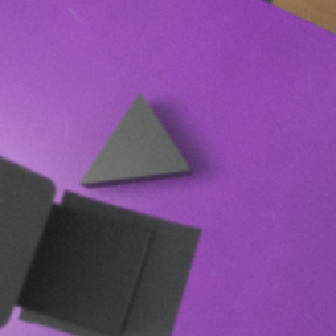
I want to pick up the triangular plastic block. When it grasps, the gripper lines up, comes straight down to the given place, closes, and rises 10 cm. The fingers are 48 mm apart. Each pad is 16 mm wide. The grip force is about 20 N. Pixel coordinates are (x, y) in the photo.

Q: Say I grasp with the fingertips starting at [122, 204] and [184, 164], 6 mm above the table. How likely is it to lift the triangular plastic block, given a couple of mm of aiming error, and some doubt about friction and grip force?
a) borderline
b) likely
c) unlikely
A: a
